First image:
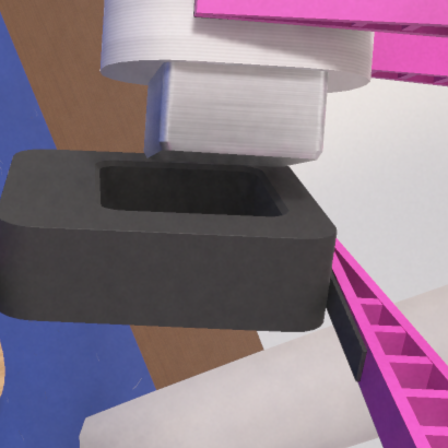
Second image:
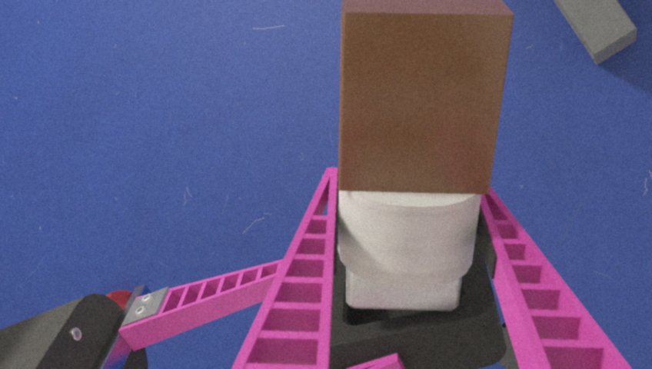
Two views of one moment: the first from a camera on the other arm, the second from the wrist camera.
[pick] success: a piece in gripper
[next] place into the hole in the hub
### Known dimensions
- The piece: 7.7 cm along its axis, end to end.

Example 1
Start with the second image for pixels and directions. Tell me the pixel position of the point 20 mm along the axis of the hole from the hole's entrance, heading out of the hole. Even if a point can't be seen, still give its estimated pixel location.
x=382, y=220
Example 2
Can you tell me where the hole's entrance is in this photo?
x=400, y=278
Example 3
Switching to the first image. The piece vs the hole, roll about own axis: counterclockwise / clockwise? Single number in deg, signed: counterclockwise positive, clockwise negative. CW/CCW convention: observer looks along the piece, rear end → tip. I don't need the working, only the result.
1
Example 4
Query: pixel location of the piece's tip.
x=226, y=159
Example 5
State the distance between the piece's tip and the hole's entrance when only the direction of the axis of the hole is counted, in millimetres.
5 mm
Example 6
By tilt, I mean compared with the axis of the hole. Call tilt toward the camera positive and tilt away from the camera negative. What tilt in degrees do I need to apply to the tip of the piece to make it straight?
-18°
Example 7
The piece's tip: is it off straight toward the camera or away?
Toward, by 18°.
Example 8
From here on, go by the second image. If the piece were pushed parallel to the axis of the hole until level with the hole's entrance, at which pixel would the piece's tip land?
x=403, y=293
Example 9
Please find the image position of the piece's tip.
x=398, y=277
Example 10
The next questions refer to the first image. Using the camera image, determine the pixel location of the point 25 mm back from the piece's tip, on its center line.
x=235, y=26
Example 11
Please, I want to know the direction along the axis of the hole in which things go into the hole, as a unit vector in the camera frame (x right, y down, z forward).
[-0.03, 0.93, 0.36]
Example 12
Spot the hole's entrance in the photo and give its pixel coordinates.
x=185, y=185
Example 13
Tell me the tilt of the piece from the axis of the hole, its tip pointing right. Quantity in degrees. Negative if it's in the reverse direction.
1
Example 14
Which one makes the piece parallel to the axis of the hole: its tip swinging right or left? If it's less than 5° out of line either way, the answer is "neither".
neither
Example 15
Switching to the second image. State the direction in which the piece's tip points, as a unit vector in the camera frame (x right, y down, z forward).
[-0.01, 0.88, 0.47]
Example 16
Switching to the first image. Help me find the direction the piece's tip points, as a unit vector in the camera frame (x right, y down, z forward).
[-0.06, 1.00, 0.05]
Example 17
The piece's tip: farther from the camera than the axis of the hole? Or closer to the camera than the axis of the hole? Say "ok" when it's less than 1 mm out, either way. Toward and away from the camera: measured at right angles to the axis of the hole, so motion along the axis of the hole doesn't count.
farther
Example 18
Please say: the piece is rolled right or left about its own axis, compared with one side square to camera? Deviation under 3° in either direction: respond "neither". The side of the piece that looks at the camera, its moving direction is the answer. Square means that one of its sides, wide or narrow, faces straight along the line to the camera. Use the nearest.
right
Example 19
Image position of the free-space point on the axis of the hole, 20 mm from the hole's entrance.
x=194, y=81
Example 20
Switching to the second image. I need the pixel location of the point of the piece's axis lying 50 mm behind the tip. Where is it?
x=411, y=108
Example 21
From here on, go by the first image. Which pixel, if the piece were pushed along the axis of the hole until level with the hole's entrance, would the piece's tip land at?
x=223, y=186
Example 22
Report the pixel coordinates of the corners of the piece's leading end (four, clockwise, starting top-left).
x=146, y=158, x=162, y=149, x=319, y=159, x=280, y=167
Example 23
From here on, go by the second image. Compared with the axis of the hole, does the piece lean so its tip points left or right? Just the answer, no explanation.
left
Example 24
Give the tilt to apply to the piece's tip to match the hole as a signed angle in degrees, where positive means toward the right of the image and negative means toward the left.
+18°
